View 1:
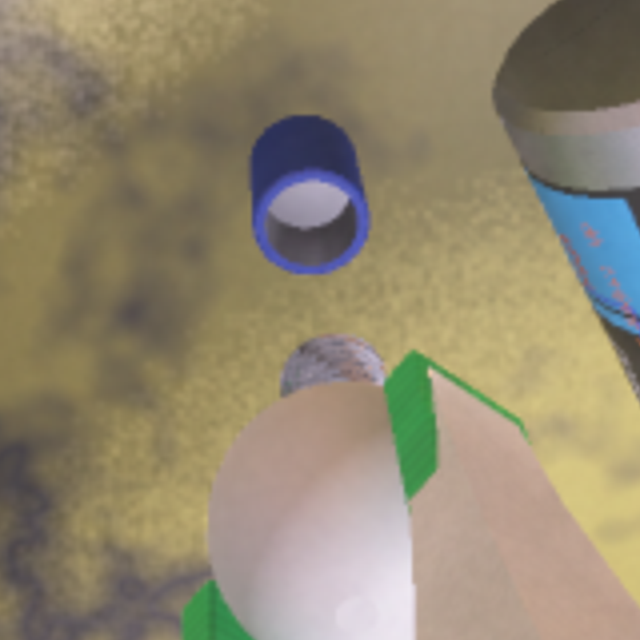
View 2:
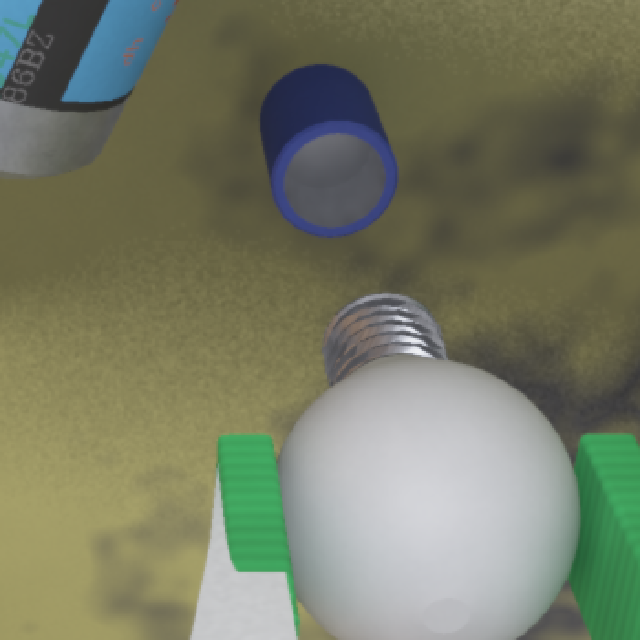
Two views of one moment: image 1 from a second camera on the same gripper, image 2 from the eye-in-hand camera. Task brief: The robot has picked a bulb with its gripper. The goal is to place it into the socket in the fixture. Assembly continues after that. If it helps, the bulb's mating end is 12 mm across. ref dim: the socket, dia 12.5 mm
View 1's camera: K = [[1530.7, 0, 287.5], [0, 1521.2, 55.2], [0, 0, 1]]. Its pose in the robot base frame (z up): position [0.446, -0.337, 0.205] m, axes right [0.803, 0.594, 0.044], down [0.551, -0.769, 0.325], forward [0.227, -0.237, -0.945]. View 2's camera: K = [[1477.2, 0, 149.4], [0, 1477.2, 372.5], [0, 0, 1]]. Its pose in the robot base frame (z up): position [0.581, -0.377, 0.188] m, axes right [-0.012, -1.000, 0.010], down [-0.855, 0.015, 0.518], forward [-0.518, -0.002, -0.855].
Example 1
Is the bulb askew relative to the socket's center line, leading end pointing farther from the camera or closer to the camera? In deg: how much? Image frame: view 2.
closer, 2 degrees
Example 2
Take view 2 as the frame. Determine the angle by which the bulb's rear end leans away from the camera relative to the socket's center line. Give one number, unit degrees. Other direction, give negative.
2
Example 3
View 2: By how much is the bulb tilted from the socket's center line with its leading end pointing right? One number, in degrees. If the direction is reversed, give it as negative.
1
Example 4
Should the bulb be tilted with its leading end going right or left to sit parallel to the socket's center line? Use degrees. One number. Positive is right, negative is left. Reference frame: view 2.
-1
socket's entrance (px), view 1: [311, 224]
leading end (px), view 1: [334, 379]
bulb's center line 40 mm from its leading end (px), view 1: [357, 614]
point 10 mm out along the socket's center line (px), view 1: [316, 257]
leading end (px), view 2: [380, 339]
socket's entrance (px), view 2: [334, 181]
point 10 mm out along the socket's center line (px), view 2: [344, 216]
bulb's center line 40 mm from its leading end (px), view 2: [446, 614]
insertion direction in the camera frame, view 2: [-0.01, -0.52, 0.86]
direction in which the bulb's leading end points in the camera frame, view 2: [0.00, -0.55, 0.83]
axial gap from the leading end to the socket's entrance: 39 mm
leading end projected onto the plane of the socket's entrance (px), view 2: [334, 180]
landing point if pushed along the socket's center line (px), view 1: [312, 224]
